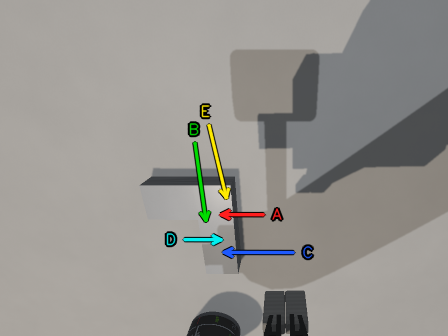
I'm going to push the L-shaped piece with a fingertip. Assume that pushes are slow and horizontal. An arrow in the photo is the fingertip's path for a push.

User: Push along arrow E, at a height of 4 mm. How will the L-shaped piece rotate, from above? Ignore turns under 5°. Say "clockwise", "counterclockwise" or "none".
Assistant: clockwise
